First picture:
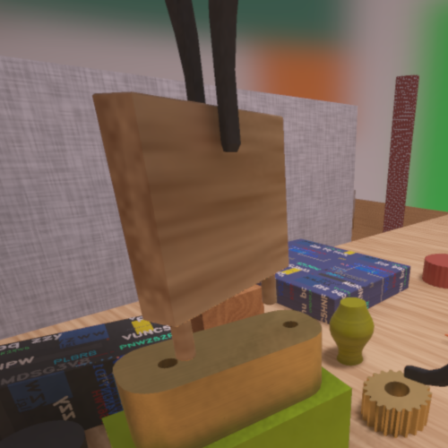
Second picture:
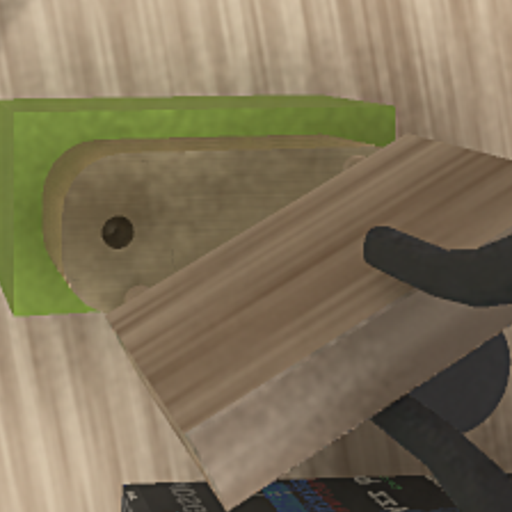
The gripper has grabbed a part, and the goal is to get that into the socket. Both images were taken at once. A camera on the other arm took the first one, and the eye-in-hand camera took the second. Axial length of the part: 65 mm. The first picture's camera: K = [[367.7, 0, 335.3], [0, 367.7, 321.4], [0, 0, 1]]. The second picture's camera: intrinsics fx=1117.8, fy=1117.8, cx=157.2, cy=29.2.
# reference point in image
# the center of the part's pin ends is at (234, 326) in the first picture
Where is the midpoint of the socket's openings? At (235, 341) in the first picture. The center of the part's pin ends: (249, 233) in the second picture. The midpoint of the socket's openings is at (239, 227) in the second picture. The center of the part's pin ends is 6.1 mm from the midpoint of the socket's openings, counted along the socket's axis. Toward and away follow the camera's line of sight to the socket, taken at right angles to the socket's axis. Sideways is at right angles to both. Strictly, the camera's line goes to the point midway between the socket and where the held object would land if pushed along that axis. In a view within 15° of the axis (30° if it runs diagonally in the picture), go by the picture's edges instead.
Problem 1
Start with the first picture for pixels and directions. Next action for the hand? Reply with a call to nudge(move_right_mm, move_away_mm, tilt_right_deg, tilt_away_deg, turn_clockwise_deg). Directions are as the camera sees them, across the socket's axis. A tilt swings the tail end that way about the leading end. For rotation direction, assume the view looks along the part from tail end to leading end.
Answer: nudge(-0.2, -0.1, 0, -1, 28)
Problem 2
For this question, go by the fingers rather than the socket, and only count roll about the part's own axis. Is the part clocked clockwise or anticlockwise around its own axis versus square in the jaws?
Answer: Anticlockwise
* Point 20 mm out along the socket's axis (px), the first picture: (229, 287)
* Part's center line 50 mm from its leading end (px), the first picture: (216, 167)
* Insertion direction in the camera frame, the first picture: [-0.03, 0.90, 0.44]
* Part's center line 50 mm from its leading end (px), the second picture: (364, 308)
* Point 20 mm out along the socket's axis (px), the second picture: (276, 248)
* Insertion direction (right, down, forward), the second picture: [-0.23, 0.00, 0.97]
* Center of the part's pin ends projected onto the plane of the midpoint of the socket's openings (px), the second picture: (238, 227)
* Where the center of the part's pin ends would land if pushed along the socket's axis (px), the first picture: (236, 341)
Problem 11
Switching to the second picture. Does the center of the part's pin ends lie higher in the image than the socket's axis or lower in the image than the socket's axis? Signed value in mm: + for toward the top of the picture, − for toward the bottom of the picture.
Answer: 0
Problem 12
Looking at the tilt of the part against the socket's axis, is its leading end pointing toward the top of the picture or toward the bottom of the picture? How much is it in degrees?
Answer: Up, 1.3°
